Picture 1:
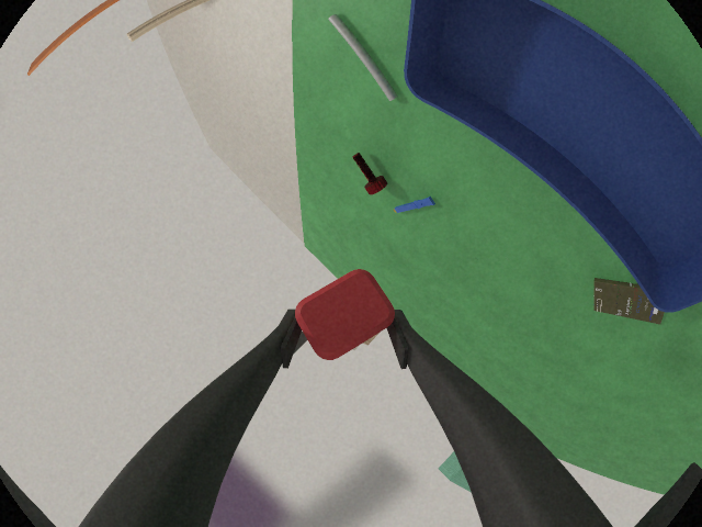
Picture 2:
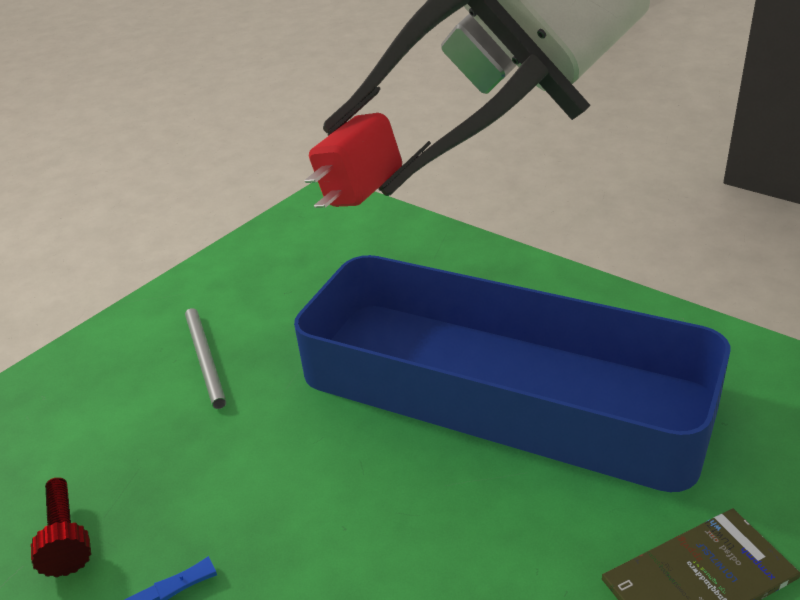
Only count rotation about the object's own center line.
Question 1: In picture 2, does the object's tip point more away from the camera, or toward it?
Toward
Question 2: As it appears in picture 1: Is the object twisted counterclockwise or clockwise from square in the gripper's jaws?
Counterclockwise
